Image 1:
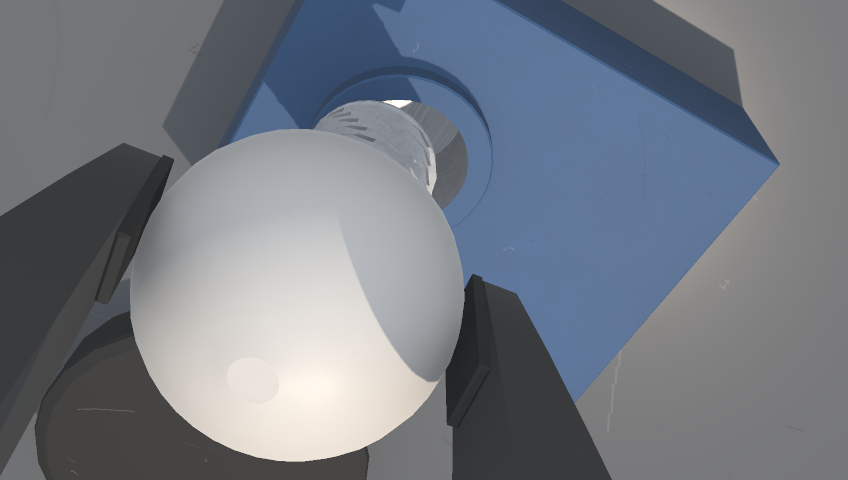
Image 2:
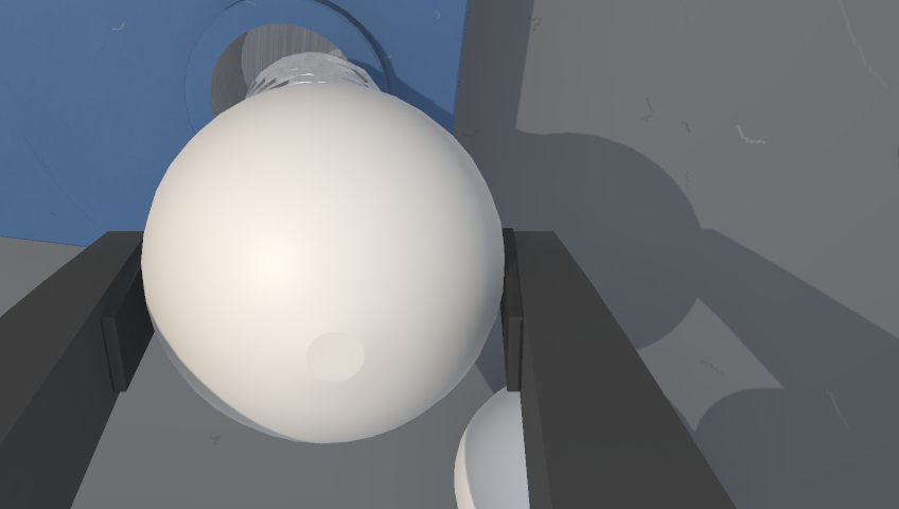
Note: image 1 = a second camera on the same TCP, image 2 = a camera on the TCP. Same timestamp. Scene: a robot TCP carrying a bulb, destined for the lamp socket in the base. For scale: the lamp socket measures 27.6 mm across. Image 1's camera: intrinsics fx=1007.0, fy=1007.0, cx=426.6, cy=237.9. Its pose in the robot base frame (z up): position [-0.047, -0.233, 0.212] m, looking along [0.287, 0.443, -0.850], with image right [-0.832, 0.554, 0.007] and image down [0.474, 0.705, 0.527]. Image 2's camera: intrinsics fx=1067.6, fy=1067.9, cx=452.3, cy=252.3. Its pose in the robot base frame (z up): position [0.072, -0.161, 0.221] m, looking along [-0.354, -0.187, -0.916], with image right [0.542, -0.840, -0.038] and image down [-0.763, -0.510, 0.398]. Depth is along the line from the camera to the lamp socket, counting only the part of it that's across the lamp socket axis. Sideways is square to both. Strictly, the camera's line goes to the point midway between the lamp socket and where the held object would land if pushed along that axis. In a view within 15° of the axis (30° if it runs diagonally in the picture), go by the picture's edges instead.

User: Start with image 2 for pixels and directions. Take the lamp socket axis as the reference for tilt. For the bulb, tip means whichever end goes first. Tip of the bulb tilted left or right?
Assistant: Left

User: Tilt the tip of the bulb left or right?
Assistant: Right

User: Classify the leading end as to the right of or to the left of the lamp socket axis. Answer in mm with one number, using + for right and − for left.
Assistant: 6
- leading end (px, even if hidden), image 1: (372, 161)
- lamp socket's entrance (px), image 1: (399, 163)
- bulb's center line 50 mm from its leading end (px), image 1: (309, 277)
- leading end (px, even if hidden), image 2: (313, 119)
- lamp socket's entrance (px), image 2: (285, 99)
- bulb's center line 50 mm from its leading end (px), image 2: (325, 245)
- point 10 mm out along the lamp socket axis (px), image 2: (275, 114)
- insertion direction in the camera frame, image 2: [0.04, -0.40, 0.92]
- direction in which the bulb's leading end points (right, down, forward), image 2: [-0.15, -0.45, 0.88]
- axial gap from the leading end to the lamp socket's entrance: 7 mm
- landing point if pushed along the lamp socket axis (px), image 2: (319, 108)
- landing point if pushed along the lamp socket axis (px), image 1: (373, 145)

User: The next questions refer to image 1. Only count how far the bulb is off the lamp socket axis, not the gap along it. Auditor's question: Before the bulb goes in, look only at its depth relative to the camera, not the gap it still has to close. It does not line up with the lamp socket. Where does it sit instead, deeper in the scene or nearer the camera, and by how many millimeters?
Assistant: Nearer the camera, 4 mm

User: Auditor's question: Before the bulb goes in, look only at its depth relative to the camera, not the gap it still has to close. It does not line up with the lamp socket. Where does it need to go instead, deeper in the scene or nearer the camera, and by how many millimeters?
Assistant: Deeper in the scene, 4 mm
